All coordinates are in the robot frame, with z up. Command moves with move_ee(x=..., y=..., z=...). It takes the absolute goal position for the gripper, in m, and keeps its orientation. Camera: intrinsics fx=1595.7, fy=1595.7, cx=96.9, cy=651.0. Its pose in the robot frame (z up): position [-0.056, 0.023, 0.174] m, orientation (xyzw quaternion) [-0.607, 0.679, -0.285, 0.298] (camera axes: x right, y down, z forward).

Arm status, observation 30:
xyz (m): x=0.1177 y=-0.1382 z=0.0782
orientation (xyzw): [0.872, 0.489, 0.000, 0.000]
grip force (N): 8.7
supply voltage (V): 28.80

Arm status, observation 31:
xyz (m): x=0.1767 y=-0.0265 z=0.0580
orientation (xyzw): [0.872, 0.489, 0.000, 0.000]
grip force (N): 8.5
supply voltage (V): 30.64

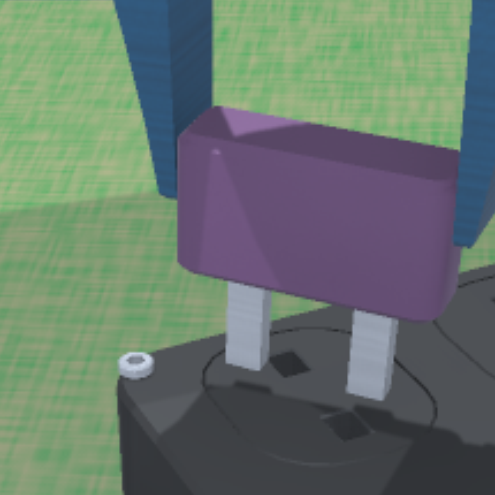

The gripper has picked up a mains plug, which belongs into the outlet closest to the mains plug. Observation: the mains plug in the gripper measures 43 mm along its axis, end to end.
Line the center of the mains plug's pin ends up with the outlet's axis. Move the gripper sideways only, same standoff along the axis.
move_ee(x=0.1775, y=-0.0285, z=0.0580)
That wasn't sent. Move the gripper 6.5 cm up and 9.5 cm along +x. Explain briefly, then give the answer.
Now at x=0.1767 y=-0.0265 z=0.0580
Move by x=0.0950 y=0.0000 z=0.0650
x: 0.1767 + 0.0950 = 0.2717
y: -0.0265 + 0.0000 = -0.0265
z: 0.0580 + 0.0650 = 0.1230
Final answer: move_ee(x=0.2717, y=-0.0265, z=0.1230)
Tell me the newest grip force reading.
8.5 N
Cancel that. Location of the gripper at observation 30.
x=0.1177 y=-0.1382 z=0.0782
